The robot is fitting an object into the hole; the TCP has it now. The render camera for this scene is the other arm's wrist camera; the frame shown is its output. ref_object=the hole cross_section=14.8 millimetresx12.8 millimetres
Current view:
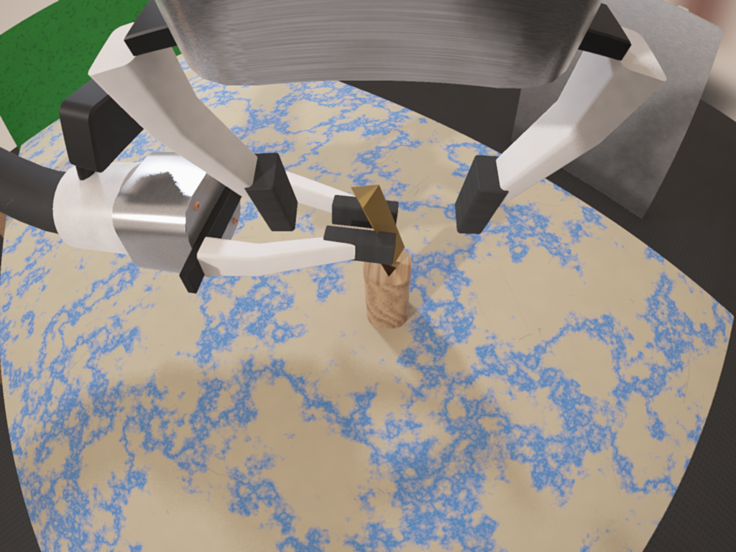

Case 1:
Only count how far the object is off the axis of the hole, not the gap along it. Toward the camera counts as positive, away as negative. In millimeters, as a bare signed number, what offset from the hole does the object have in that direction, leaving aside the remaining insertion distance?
-5.3
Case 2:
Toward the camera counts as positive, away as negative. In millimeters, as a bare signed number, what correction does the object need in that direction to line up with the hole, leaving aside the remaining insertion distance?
5.3
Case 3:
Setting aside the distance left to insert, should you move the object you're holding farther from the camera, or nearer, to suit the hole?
Nearer
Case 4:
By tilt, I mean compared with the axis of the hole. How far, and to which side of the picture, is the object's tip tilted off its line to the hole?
11° to the right
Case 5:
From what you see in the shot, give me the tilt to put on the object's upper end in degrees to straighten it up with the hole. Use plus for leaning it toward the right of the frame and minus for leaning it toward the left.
11°
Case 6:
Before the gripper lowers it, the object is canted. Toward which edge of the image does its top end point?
Left
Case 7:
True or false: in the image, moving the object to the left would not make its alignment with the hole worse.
True
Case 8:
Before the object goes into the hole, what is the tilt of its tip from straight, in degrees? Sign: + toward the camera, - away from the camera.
-18°
